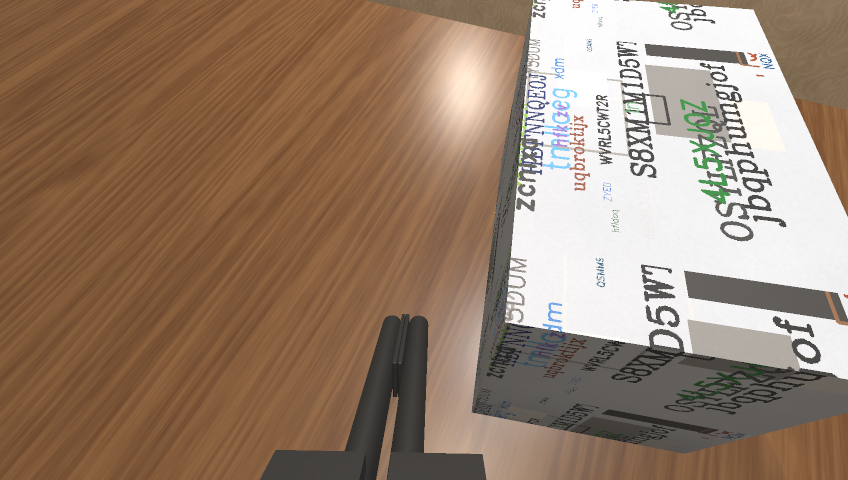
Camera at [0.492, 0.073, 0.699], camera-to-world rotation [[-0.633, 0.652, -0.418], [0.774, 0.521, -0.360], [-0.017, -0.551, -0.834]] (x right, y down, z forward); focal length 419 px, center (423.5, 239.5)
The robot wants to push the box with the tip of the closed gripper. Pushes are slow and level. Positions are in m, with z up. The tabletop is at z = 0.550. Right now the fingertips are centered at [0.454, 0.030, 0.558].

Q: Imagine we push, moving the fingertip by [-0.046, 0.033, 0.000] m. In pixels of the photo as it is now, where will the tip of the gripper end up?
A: [553, 289]

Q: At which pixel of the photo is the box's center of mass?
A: [607, 218]

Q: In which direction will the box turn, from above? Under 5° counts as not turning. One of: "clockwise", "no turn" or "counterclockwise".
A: counterclockwise

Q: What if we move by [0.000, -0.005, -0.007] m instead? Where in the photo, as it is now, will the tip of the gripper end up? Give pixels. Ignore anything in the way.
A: [396, 326]

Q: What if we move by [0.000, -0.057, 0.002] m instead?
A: [297, 240]

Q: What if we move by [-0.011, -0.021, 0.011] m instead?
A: [378, 259]

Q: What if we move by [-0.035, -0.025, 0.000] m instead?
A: [414, 229]
